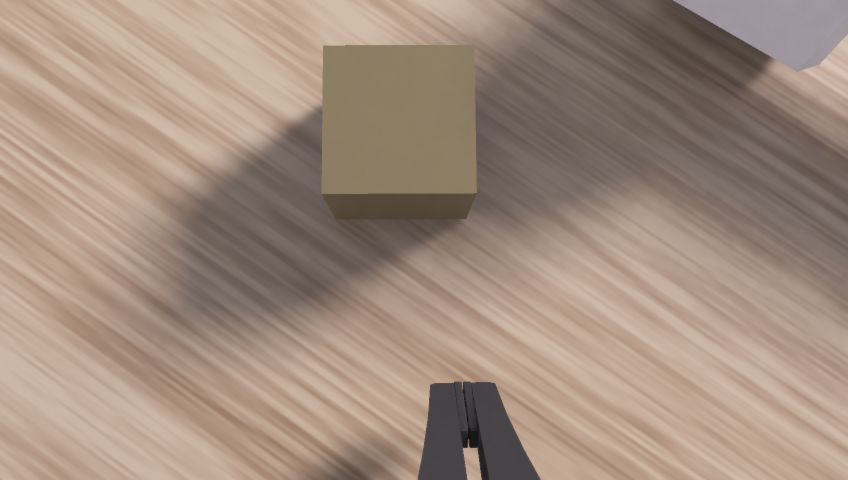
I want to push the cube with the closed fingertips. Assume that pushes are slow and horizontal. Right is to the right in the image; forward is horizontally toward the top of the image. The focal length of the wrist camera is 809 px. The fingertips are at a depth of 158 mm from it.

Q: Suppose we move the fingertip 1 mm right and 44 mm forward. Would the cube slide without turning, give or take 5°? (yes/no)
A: no

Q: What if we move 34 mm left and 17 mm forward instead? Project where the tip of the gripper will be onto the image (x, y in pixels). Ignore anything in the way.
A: (290, 302)

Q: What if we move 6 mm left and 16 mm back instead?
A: (431, 472)
